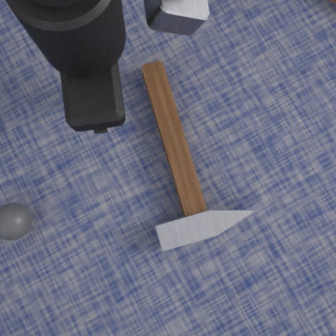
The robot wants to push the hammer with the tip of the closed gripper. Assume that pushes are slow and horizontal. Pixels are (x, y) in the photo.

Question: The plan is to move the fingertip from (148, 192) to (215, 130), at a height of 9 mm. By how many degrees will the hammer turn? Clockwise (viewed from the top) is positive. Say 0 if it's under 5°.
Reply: 37
